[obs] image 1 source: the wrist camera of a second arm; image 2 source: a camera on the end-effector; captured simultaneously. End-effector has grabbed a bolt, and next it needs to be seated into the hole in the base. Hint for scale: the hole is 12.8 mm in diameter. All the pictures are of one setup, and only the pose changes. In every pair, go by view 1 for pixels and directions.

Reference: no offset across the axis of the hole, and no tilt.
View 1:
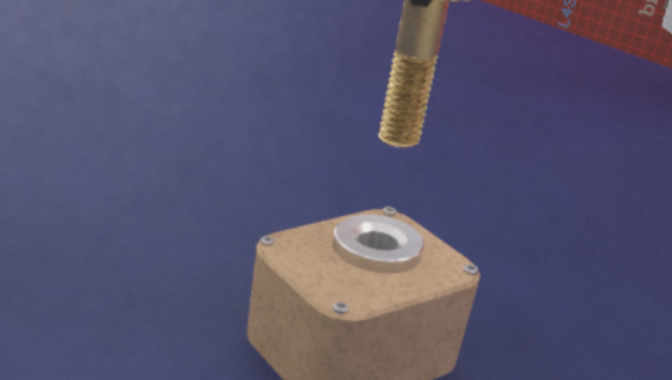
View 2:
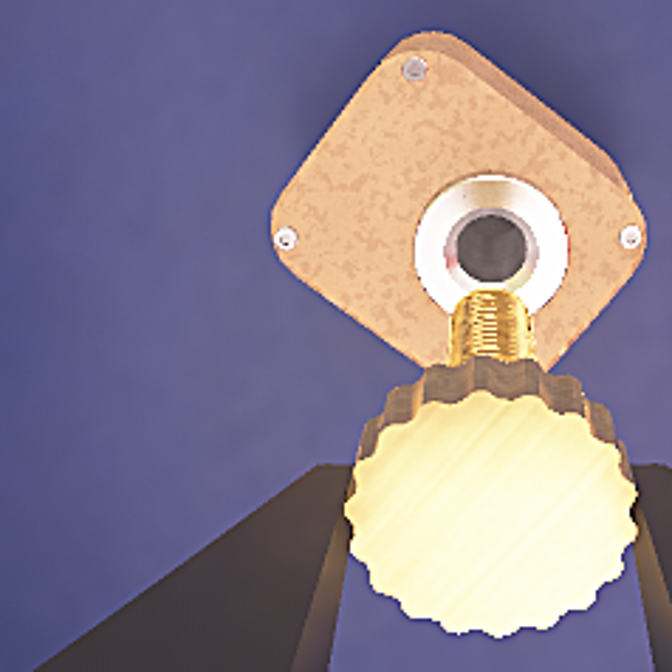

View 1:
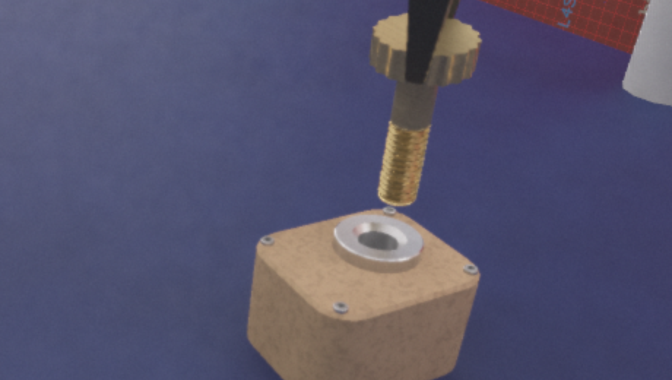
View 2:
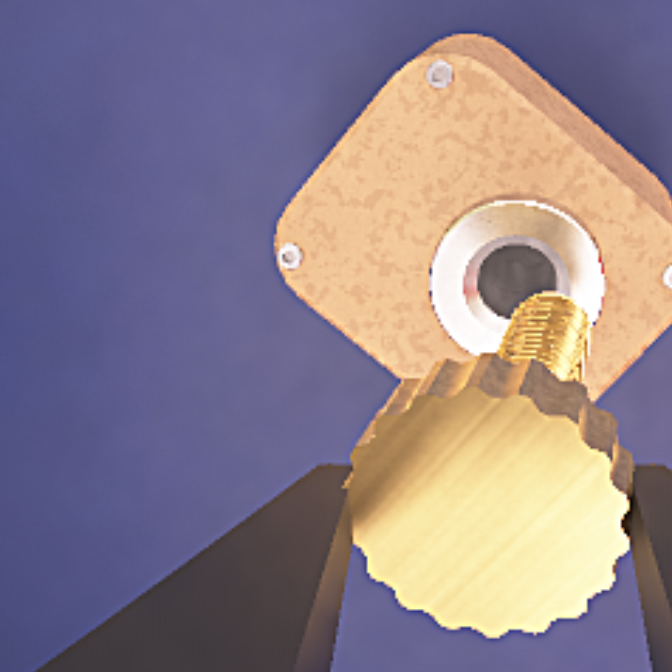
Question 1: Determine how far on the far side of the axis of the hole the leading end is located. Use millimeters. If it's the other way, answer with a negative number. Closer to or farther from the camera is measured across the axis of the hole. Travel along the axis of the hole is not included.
5.6

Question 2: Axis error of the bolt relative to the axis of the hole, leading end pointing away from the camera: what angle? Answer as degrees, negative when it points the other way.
6
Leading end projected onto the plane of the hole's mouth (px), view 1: [389, 229]

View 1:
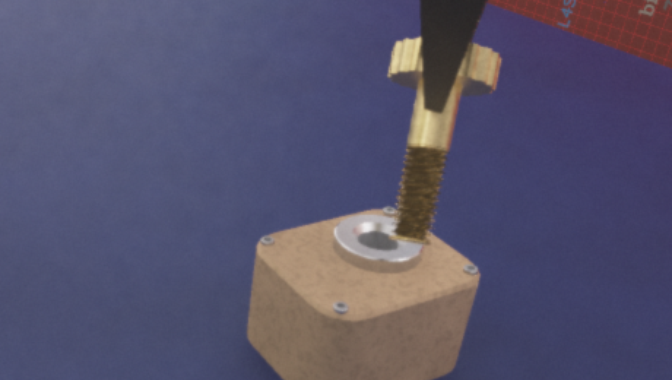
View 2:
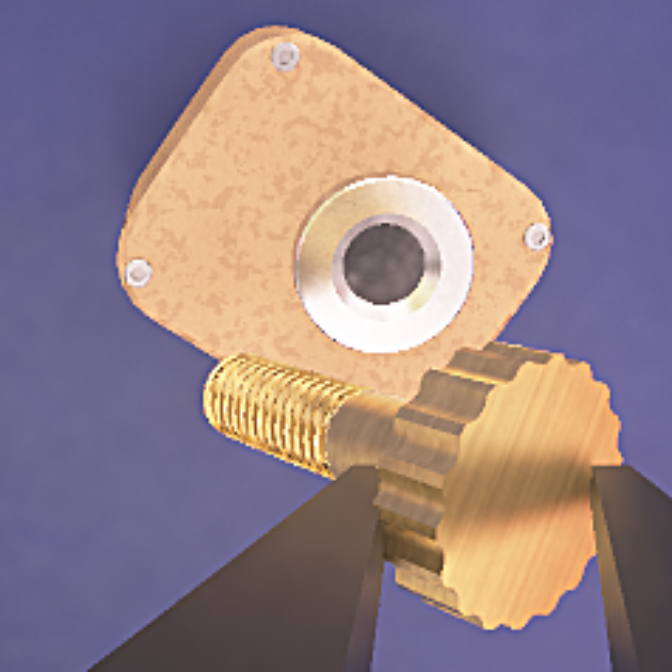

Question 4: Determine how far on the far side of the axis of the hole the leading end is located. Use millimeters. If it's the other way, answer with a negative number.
-25.4

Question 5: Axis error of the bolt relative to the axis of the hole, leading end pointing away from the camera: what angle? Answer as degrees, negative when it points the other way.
-32
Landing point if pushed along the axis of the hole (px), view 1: [399, 285]

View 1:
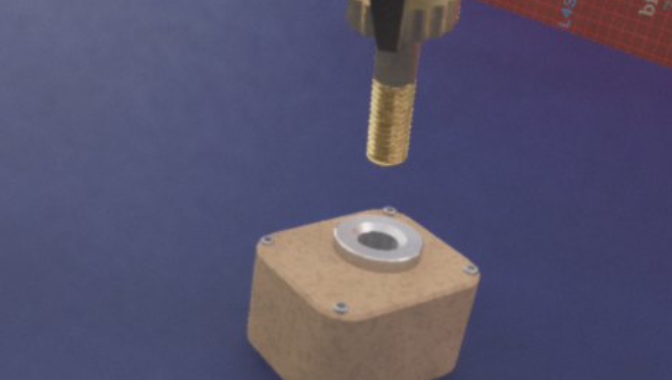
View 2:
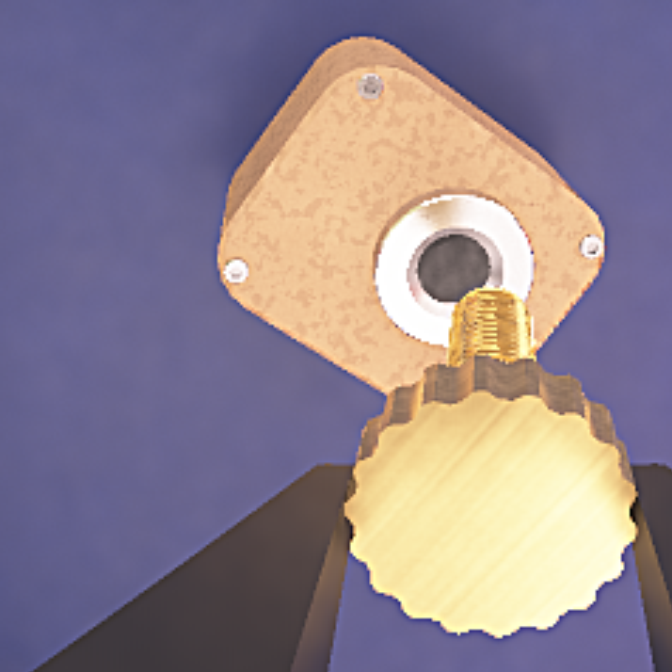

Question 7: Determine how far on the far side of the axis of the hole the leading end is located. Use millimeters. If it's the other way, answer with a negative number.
1.2

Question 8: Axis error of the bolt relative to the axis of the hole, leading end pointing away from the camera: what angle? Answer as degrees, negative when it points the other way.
11
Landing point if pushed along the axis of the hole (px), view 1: [371, 232]

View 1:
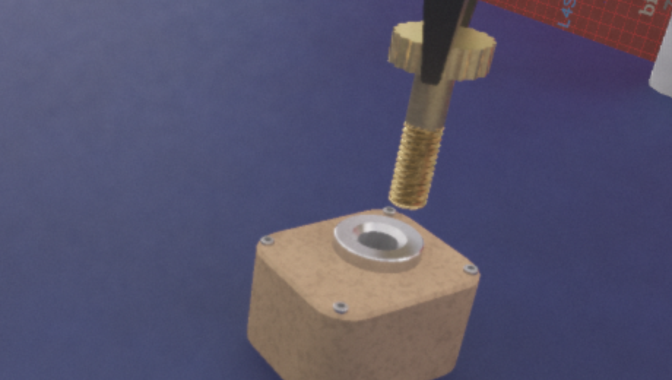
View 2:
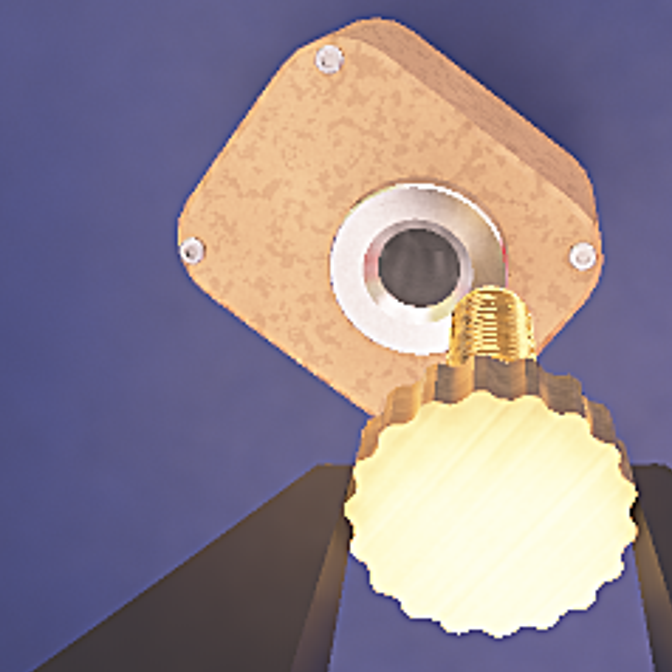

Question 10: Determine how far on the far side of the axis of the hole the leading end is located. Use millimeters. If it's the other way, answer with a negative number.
11.0

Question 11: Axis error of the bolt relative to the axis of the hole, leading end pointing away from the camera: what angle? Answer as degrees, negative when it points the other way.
-3
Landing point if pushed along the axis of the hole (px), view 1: [402, 223]
